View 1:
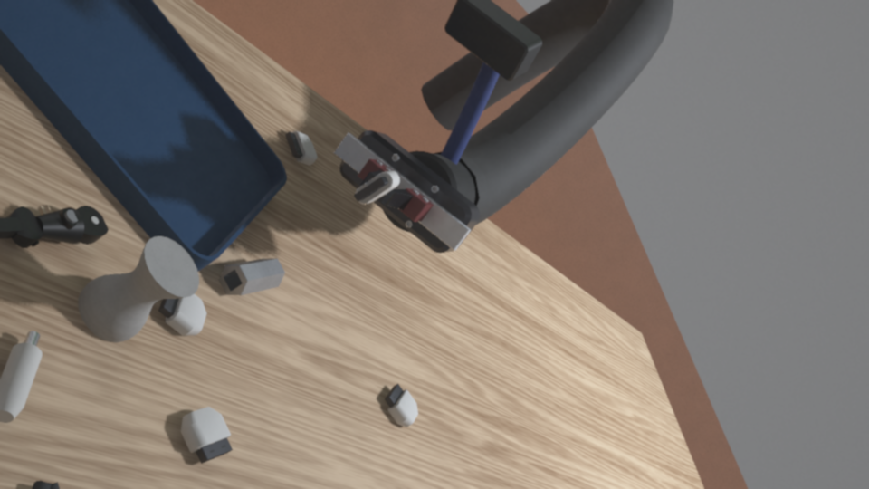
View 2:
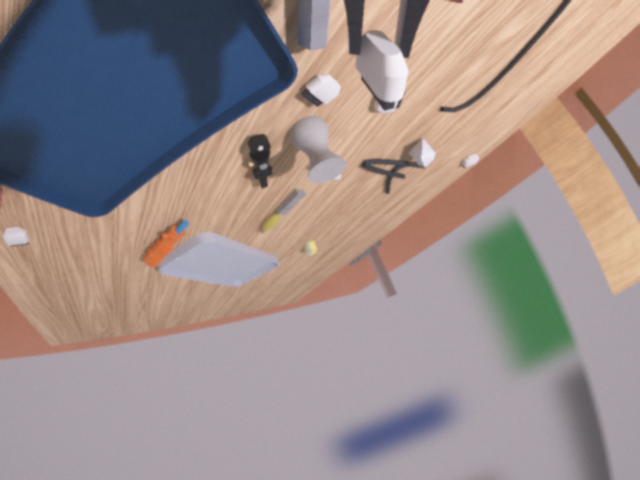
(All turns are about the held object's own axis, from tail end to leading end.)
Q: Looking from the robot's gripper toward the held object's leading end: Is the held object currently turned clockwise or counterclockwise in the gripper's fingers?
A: counterclockwise

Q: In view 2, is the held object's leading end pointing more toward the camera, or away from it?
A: away

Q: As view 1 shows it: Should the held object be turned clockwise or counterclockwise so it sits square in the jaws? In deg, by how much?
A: counterclockwise, 22°
